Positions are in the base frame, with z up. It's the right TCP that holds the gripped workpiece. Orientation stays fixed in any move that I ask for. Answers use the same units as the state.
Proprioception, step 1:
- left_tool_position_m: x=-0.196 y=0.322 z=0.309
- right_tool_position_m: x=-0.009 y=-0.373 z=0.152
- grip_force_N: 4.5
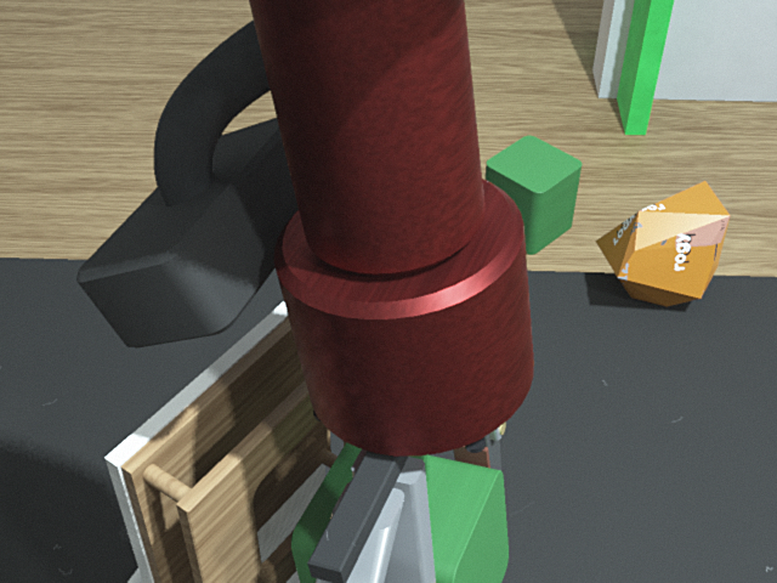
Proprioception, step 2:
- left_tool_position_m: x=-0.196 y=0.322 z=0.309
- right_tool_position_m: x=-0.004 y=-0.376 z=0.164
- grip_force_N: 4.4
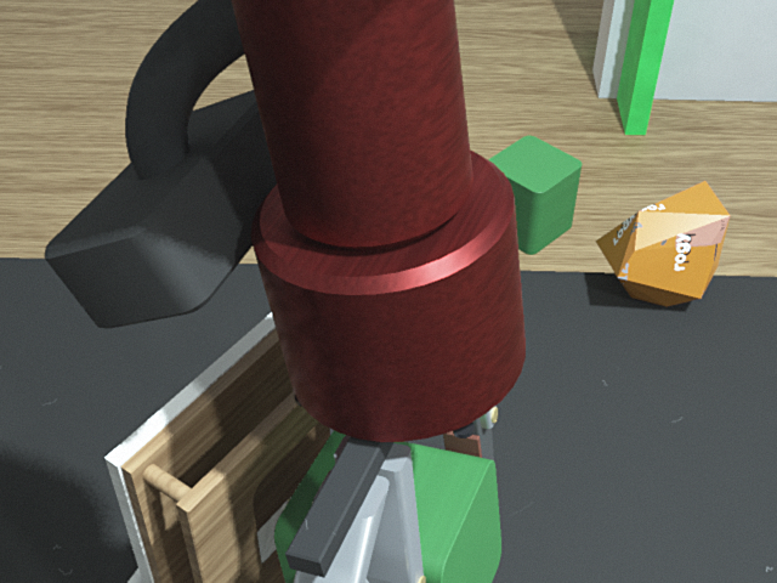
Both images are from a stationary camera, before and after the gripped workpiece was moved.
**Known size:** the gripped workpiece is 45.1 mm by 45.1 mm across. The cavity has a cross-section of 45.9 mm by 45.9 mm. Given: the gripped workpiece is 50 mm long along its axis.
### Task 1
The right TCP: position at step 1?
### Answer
x=-0.009 y=-0.373 z=0.152
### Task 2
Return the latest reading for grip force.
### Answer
4.4 N
